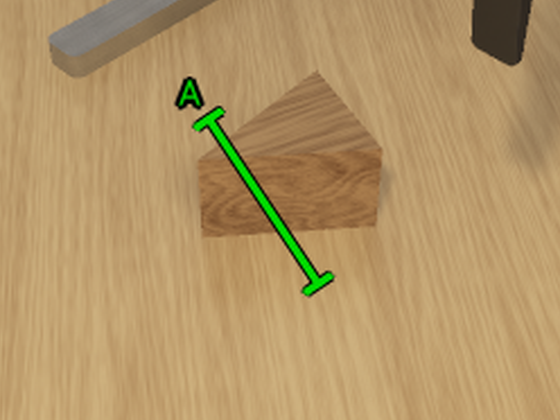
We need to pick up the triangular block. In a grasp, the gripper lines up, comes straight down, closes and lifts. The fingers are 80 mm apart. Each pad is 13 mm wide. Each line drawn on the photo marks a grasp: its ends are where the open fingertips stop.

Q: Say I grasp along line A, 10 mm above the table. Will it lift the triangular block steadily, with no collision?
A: Yes.
